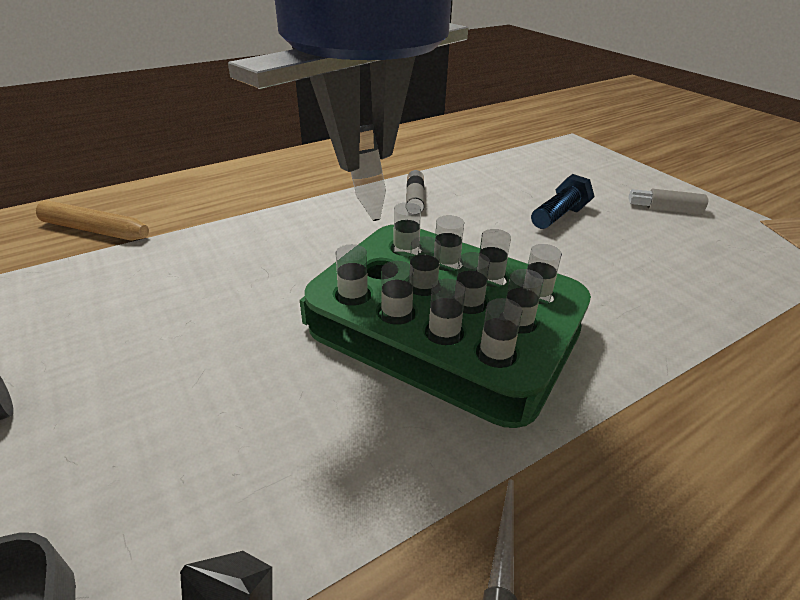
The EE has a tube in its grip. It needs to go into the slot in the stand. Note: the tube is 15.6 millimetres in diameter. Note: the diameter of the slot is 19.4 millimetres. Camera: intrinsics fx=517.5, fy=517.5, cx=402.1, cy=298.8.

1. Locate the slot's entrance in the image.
(381, 268)
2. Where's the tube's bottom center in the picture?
(376, 219)
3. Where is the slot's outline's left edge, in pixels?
(364, 268)
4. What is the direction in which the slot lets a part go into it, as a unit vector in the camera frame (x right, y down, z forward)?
[-0.02, 0.79, 0.62]
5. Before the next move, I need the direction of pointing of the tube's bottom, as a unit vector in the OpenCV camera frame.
[0.18, 0.91, 0.38]
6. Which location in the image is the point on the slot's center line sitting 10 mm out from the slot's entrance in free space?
(381, 253)
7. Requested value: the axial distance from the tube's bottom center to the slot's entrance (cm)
3.4
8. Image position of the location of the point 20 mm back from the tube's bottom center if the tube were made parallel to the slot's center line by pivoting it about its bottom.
(376, 184)
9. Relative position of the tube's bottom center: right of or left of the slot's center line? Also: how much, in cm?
0.2 cm left
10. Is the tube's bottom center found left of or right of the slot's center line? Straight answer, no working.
Left
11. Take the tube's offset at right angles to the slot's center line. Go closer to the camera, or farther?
Farther.
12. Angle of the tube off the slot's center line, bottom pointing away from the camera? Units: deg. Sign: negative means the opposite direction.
-15.9
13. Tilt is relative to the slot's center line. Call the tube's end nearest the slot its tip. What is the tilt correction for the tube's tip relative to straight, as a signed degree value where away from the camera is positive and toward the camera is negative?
+15.9°
